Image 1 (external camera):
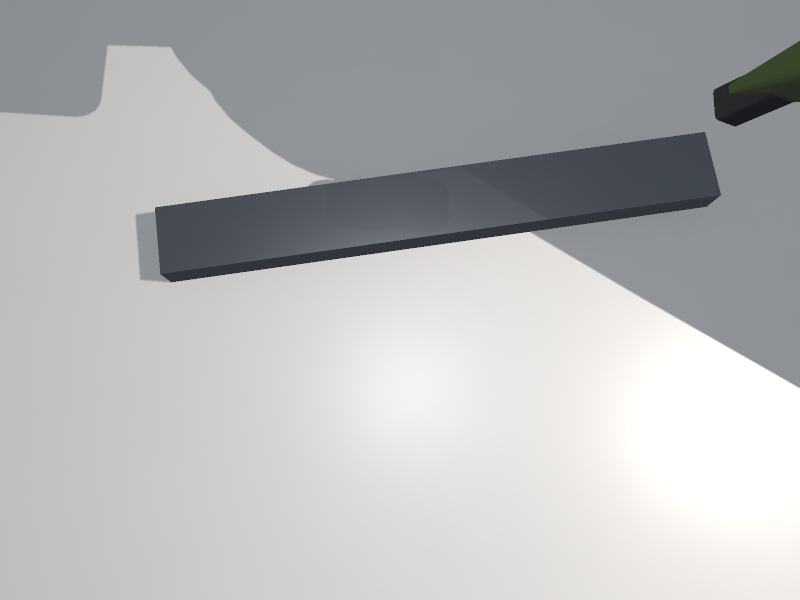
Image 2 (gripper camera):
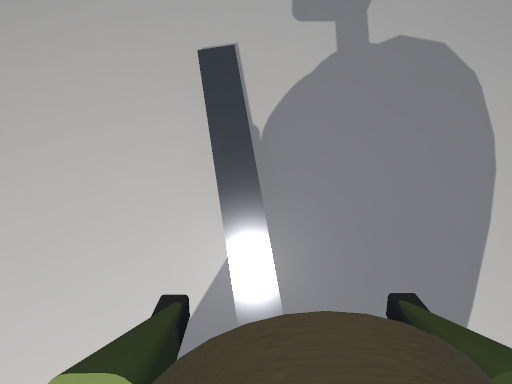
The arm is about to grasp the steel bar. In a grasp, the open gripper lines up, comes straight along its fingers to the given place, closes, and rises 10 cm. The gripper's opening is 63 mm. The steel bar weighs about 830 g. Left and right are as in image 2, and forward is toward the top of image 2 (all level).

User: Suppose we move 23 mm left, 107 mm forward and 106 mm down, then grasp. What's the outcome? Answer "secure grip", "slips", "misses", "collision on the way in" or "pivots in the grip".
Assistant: misses

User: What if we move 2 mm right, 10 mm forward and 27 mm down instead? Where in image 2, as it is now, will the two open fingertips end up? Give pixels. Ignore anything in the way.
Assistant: [207, 276] and [364, 275]

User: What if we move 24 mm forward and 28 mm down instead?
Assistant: [205, 242] and [356, 241]

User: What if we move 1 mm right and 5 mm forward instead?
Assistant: [192, 290] and [387, 289]

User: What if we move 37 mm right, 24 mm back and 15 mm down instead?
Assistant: [302, 376] and [485, 375]

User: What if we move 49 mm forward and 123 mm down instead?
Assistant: [225, 223] and [316, 223]

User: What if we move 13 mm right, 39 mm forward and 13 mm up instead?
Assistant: [227, 177] and [429, 175]

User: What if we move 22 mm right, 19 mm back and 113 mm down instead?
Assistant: [256, 327] and [358, 327]
